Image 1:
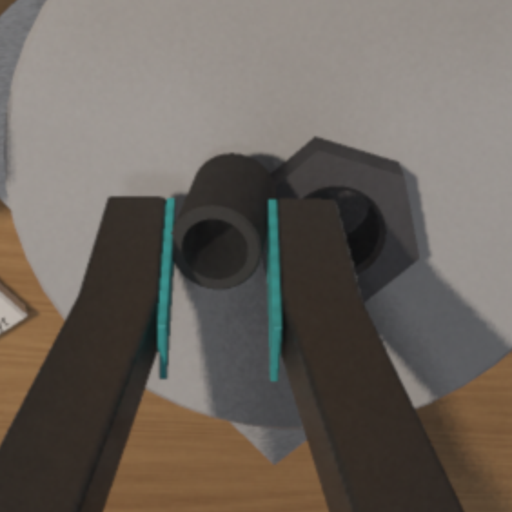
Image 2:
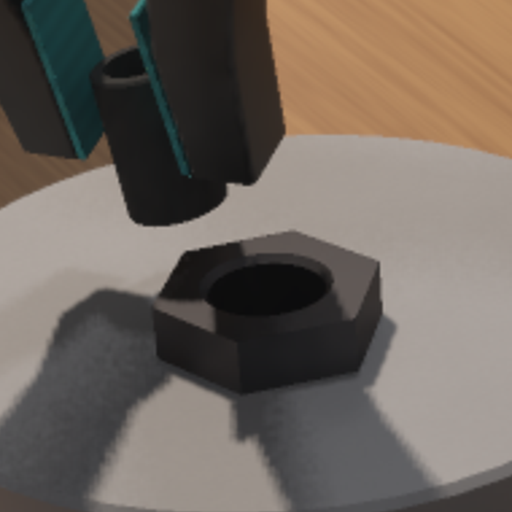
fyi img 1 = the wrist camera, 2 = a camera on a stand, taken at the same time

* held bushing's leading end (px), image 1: (233, 191)
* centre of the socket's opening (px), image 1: (335, 233)
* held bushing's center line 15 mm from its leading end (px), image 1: (218, 238)
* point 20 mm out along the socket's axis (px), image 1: (348, 291)
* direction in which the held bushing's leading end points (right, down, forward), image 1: [0.16, -0.36, 0.92]
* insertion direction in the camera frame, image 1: [0.02, -0.30, 0.95]
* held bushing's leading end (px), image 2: (178, 201)
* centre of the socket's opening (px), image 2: (266, 283)
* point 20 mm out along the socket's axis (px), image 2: (252, 121)
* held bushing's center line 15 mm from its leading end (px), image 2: (146, 87)
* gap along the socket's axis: 4.2 mm
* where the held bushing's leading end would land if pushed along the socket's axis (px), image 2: (181, 233)
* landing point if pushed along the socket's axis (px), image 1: (233, 181)

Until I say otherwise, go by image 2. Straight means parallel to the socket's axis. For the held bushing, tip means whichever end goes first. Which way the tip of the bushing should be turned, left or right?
It should be turned to the left.

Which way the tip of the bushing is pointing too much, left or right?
It points too much to the right.

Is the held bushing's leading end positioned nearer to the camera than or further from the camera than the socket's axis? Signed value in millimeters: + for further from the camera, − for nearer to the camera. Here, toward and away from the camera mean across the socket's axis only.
14.5

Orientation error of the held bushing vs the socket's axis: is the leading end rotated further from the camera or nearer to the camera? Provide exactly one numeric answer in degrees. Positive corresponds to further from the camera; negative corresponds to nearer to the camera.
-0.9

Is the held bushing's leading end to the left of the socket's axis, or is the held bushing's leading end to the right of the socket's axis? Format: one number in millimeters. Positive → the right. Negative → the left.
-9.1

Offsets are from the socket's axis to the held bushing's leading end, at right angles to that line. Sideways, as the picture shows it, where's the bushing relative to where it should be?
Too far left

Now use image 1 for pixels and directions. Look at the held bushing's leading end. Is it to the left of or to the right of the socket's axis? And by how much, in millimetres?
left, 13.9 mm

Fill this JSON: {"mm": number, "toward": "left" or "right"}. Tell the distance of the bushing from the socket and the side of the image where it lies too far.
{"mm": 13.9, "toward": "left"}
